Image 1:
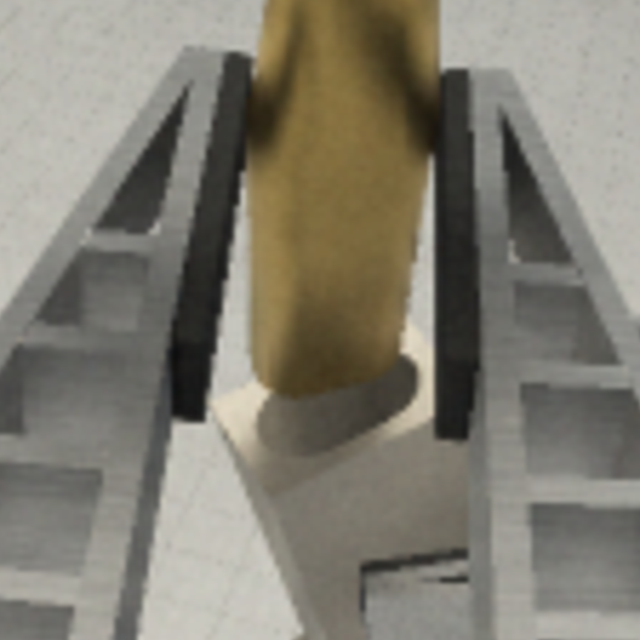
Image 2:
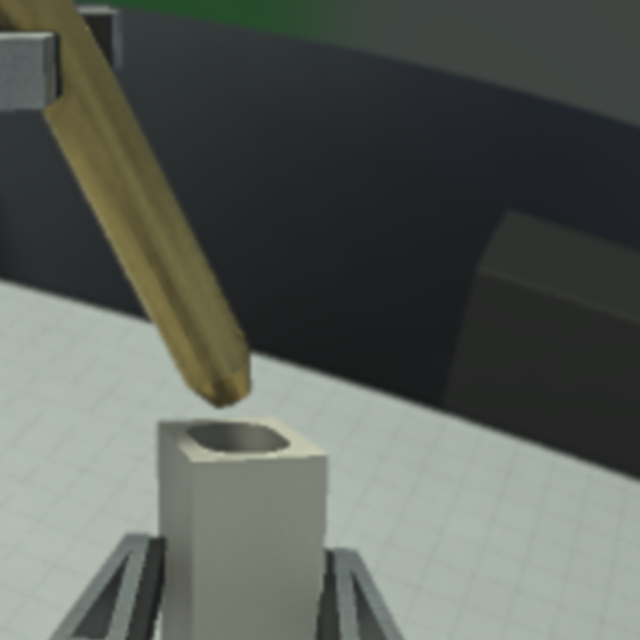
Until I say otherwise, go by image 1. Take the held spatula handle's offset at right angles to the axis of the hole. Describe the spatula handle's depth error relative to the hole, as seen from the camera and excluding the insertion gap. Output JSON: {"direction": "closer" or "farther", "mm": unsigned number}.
{"direction": "closer", "mm": 0.8}

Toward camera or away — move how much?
0.8 mm away from the camera.

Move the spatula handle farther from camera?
Yes

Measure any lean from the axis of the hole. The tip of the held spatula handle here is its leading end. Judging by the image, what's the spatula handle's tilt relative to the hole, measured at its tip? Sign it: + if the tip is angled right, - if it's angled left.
-9°

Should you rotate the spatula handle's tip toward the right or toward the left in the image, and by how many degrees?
Toward the right, 9°

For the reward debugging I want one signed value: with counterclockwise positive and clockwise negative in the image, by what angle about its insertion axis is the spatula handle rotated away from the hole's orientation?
-10°

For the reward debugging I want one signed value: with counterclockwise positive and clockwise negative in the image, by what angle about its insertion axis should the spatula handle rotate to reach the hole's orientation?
10°

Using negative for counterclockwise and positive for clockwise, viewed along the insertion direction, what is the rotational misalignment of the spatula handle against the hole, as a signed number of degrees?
+10°

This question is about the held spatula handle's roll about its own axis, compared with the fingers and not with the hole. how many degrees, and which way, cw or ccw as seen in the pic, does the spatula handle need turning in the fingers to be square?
21° cw

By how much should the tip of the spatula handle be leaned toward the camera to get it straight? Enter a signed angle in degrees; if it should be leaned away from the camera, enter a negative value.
26°
